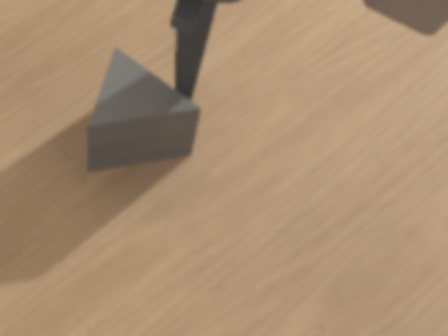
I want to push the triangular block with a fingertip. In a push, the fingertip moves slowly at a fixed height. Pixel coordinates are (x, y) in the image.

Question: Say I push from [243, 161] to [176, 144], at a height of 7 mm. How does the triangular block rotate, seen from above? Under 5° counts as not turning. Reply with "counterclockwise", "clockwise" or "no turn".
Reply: no turn
